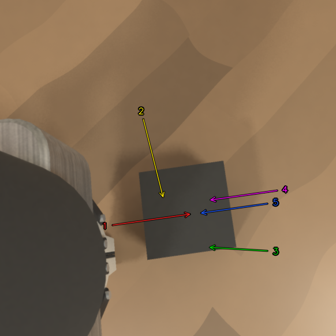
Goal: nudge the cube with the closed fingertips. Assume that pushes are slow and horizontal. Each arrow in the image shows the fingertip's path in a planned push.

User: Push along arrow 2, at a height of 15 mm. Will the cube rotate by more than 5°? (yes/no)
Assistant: yes
